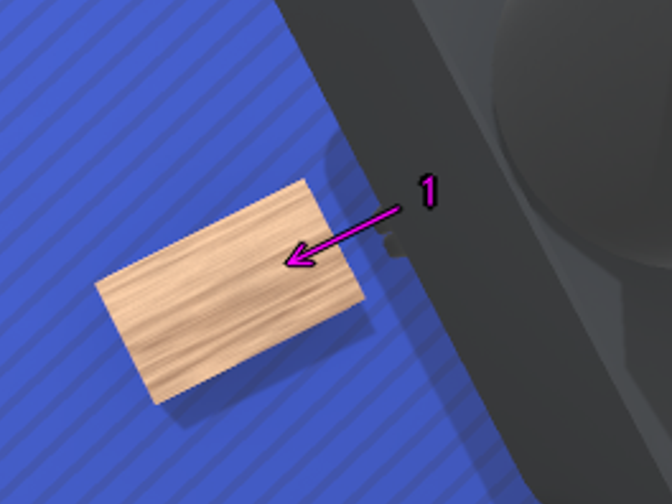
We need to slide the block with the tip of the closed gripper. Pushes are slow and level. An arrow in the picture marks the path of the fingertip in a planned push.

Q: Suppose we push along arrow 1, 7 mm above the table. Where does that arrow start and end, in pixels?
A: From (397, 208) to (289, 263)

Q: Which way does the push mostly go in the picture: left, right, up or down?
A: left

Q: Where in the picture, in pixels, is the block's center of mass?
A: (225, 295)

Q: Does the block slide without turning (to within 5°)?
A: Yes
